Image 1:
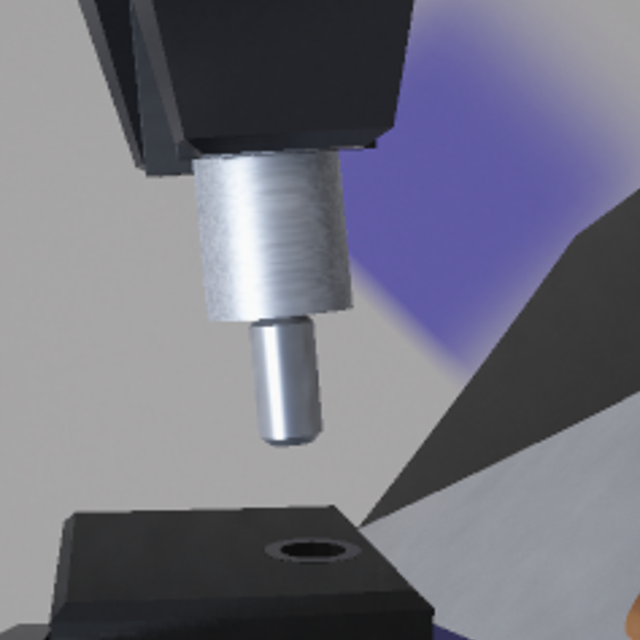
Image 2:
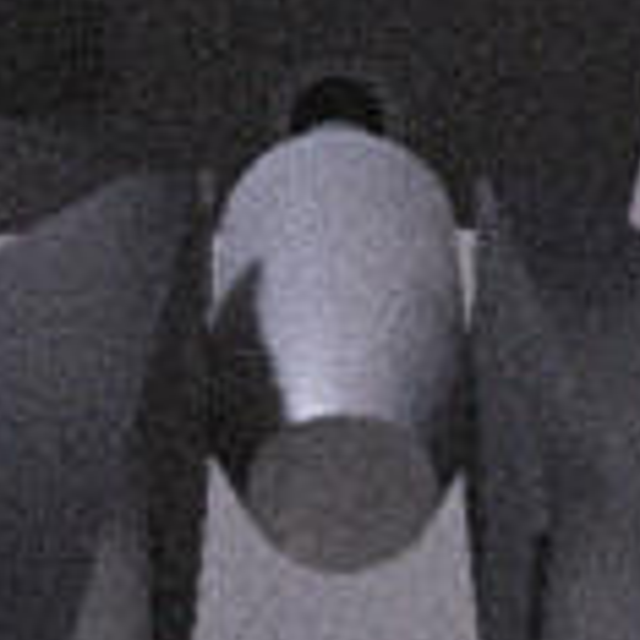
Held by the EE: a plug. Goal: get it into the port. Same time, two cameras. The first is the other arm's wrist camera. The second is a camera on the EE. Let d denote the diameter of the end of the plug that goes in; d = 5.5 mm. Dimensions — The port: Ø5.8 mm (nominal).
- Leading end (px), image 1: (291, 442)
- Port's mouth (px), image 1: (312, 550)
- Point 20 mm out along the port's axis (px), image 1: (313, 320)
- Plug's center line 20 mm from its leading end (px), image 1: (270, 207)
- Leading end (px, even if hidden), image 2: (337, 162)
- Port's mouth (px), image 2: (336, 119)
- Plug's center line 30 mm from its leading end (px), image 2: (341, 407)
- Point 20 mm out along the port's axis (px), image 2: (327, 279)
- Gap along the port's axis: 9.6 mm
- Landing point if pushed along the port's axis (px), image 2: (341, 91)
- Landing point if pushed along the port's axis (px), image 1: (291, 551)
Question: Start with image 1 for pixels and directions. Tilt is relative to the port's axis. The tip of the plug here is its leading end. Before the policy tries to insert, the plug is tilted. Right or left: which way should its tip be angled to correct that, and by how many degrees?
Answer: Left, 5 degrees
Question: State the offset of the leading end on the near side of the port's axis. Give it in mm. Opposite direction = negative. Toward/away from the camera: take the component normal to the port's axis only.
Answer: +0.3
